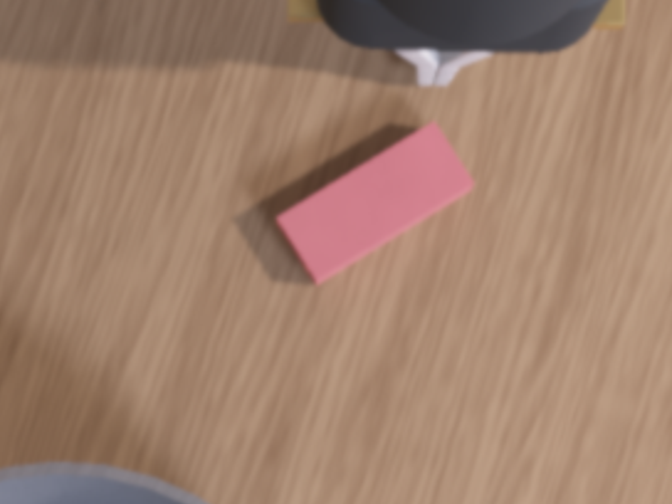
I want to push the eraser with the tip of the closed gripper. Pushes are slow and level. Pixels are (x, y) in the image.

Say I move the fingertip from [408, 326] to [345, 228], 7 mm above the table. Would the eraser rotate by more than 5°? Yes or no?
Yes
